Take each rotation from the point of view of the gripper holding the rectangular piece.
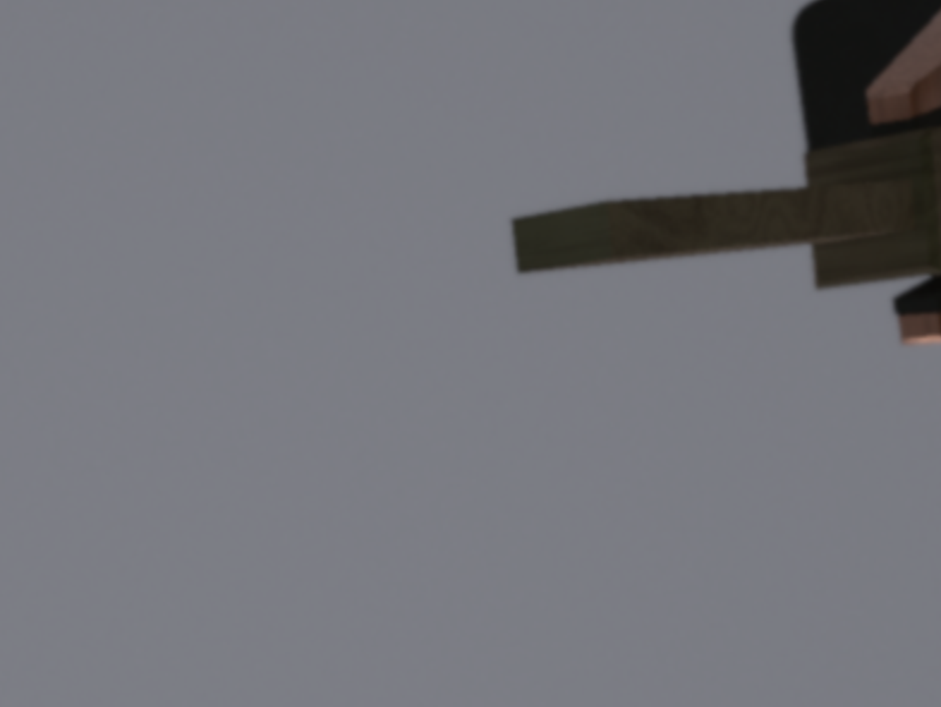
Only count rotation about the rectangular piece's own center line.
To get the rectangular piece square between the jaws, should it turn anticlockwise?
Yes

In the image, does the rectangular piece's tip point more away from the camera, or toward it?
Toward

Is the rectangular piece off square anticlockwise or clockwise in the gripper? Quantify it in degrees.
Clockwise, 3 degrees
